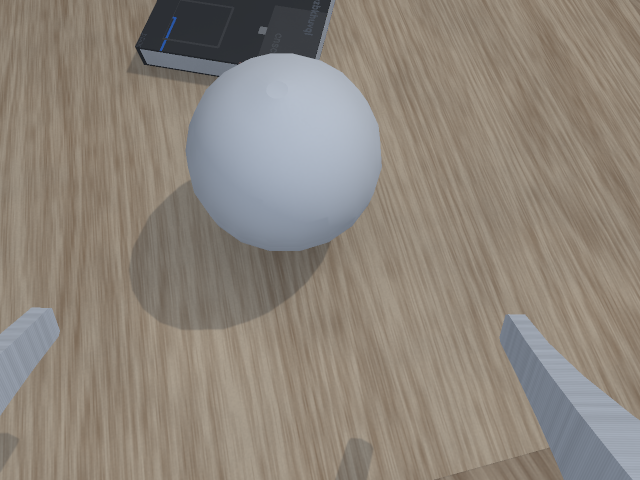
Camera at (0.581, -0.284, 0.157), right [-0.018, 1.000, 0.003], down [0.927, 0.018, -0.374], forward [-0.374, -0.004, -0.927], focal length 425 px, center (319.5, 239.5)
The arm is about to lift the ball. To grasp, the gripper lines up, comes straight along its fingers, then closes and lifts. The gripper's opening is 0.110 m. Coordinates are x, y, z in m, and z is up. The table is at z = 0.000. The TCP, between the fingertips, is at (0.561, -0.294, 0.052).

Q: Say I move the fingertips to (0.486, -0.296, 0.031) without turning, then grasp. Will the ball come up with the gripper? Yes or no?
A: Yes
